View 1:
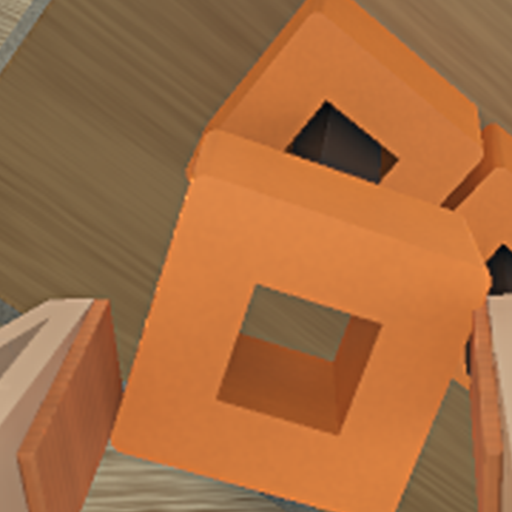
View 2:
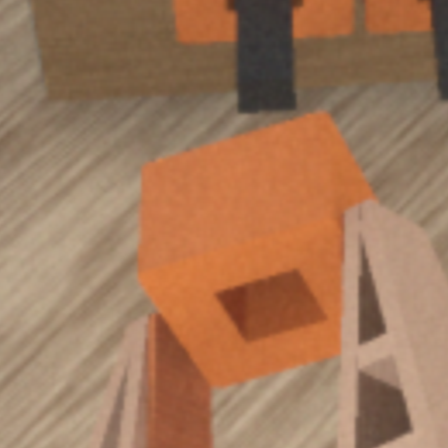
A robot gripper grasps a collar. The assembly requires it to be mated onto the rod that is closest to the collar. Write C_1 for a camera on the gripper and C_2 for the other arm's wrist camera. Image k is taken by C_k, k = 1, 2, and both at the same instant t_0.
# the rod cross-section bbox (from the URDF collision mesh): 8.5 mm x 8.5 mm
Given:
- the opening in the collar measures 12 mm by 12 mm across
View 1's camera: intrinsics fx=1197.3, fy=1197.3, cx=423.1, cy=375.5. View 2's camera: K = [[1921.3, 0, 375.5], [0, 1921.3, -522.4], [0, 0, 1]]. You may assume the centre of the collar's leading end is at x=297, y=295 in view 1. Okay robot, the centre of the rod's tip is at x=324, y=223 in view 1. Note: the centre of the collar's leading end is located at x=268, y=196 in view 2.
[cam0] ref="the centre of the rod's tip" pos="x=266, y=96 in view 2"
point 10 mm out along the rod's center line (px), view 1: x=317, y=260
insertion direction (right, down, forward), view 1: [-0.01, -0.51, 0.86]
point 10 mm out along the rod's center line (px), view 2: x=268, y=158
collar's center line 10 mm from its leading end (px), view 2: x=270, y=257
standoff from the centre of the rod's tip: 14.3 mm
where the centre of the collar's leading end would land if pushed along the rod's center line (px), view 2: x=266, y=106
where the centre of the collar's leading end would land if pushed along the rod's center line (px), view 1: x=308, y=239

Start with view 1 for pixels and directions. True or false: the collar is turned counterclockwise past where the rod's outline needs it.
True

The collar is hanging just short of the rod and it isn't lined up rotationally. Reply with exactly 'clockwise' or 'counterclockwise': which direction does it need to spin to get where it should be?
clockwise

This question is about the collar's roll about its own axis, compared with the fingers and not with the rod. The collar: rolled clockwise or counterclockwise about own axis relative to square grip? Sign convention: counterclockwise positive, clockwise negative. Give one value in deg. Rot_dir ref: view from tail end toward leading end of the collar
-22

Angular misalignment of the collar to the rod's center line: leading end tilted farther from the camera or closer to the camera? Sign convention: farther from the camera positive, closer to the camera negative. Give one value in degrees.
7

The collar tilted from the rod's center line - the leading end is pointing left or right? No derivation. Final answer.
left

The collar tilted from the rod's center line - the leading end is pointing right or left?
left

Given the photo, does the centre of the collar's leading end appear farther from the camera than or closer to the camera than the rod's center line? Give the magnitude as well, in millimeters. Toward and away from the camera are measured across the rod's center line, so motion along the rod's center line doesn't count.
2.2 mm farther

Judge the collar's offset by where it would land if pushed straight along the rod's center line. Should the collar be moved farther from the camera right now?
No
